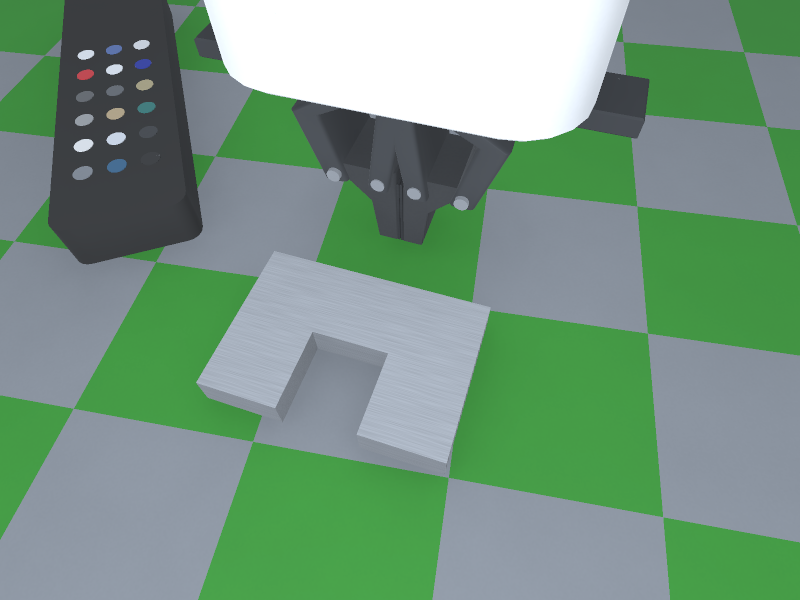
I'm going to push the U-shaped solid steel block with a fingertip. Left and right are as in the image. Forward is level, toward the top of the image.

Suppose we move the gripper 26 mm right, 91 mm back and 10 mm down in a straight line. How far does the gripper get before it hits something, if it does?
About 27 mm
